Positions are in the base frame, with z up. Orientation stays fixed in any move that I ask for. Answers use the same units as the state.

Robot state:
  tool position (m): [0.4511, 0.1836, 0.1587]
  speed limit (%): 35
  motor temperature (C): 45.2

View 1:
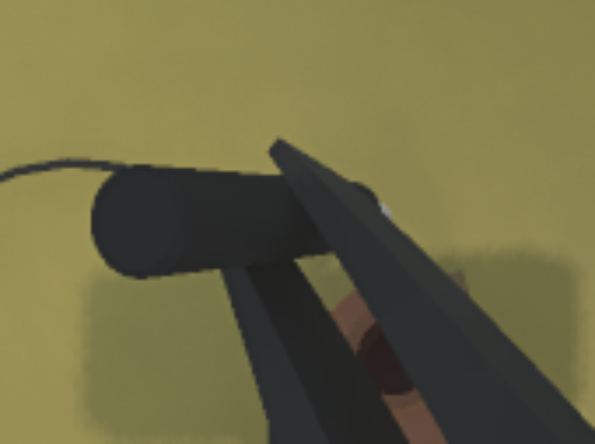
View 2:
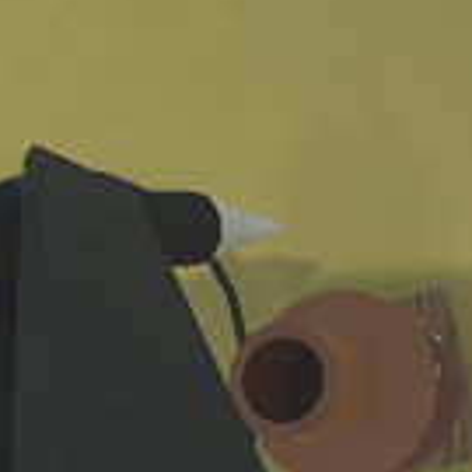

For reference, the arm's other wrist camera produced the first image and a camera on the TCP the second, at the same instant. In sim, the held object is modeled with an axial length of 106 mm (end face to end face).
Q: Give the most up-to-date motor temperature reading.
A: 45.2 C
